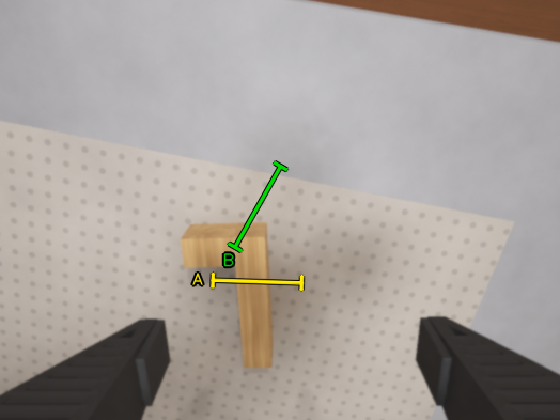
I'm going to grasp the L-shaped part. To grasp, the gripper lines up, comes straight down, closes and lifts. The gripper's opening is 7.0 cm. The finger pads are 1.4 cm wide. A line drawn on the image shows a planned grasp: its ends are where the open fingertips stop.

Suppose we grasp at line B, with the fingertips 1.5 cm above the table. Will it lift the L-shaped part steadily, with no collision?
No.
